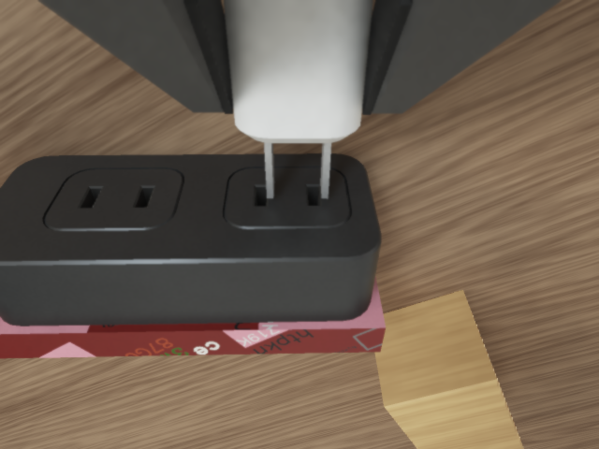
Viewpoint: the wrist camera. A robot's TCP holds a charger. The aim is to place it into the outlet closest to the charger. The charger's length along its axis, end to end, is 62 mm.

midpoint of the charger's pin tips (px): [297, 191]
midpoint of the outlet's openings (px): [287, 194]
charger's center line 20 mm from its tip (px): [297, 114]
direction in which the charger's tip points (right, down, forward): [-0.01, 0.76, 0.65]
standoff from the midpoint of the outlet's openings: 1 mm
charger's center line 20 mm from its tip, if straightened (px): [297, 115]
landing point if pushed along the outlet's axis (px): [297, 196]
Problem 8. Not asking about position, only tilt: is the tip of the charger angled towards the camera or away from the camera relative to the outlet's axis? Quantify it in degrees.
1 deg towards
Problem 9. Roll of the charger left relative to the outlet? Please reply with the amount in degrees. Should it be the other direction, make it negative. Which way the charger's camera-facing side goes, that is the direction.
1
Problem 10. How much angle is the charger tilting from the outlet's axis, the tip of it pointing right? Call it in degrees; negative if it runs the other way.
0
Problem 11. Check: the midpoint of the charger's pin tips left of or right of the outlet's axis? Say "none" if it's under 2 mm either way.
right
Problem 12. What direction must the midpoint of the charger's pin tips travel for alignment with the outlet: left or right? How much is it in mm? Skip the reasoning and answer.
2 mm left
